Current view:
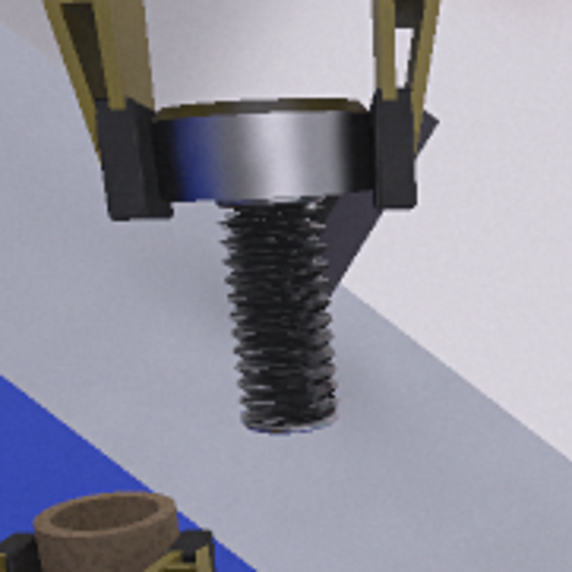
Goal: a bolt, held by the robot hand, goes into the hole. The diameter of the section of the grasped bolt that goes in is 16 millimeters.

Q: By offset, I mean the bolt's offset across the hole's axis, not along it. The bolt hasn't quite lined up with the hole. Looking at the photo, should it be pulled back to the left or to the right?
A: It should be pulled back to the left.
